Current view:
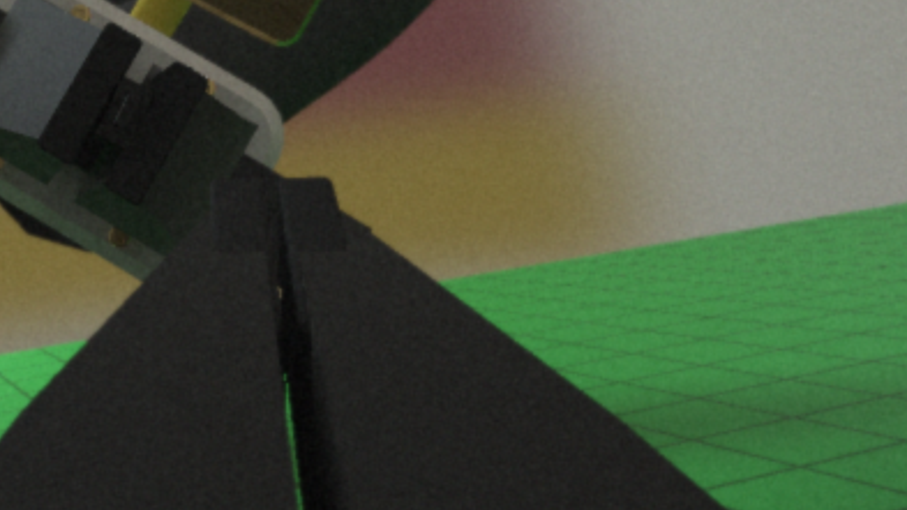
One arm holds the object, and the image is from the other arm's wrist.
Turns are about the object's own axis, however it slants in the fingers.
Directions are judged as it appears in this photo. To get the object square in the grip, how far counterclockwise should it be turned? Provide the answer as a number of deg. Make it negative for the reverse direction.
-4
